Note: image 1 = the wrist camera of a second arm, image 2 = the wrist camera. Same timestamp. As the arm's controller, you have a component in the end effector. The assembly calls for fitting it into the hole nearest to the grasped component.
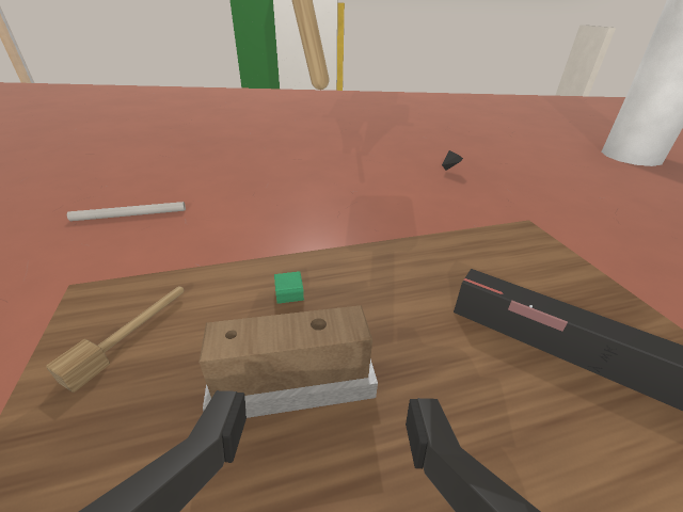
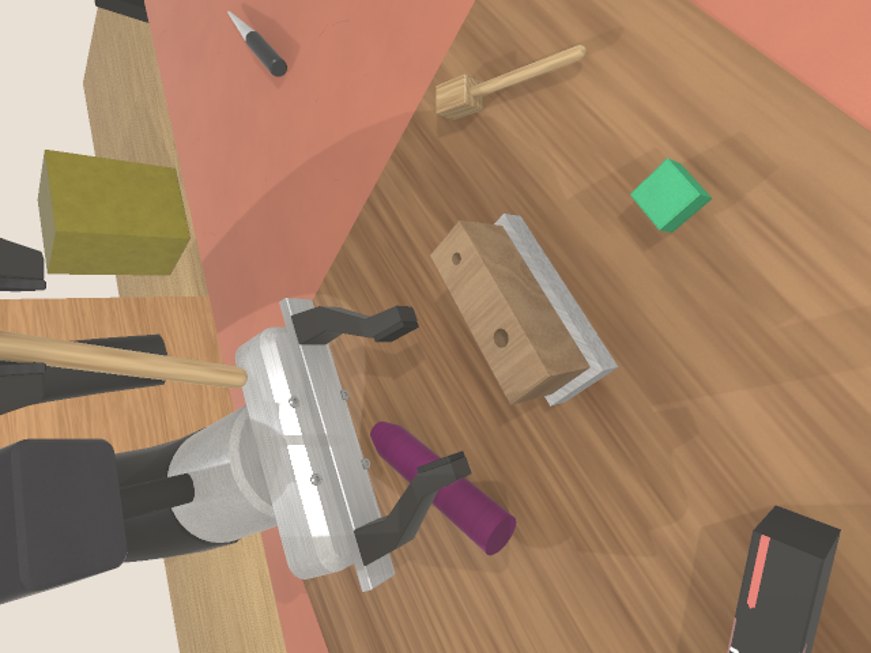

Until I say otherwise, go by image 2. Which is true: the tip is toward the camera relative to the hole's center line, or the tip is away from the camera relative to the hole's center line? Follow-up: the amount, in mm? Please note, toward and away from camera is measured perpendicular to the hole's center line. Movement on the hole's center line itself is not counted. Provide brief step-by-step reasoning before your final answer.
Image 2: tip at (246, 379), hole at (501, 338)
Image 1: tip at (322, 89), hole at (318, 324)
Let g be the gap along the axis, d the offset away from image 2's camera, and s the offset downward in image 2
s ≈ 2.6 mm
In image 2 it looks 56.8 mm out along the axis: 0.64 g + 0.77 d - 0.01 s = 56.8
In image 1 it looks 61.0 mm out along the axis: 0.69 g - 0.68 d - 0.26 s = 61.0
Solving: g = 89.1 mm, d = -0.3 mm
Answer: 0.3 mm toward
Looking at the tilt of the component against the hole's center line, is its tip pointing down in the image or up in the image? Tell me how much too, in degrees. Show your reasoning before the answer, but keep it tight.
Tip at (246, 379)
30 mm back along its center line: (88, 357)
If it were straight, that would be at (84, 400)
The difference has a component of 42.1 px up in the image
At about 5.49 px/mm, that's 42.1 / 5.49 = 7.7 mm
Its tail end leans asin(7.7 / 30) = 15° that way, so its tip points down in the image
Answer: 15 deg down
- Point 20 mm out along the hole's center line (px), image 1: (317, 287)
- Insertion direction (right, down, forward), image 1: [-0.02, 0.81, 0.58]
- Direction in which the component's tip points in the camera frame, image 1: [0.22, 0.85, 0.49]
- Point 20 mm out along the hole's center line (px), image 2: (460, 342)
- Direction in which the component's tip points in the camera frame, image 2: [0.71, 0.20, 0.67]
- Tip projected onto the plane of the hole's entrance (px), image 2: (502, 345)
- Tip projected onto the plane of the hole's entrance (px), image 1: (324, 325)
